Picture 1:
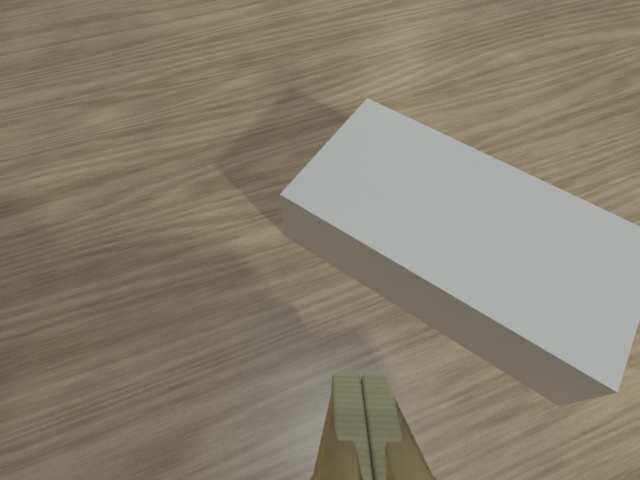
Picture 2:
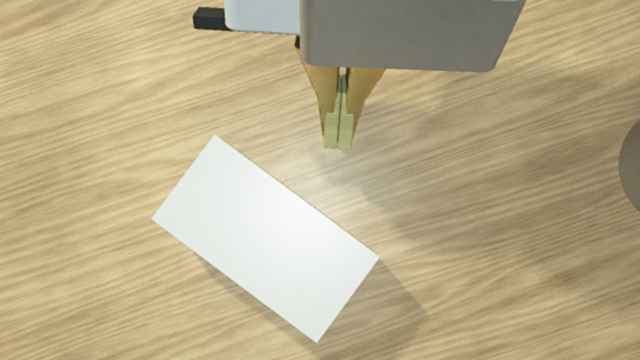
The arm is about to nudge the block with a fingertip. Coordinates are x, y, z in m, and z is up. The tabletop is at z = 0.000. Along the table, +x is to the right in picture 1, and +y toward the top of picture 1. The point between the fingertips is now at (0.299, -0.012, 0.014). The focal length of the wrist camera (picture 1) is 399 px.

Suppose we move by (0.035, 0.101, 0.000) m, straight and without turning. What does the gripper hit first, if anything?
The block
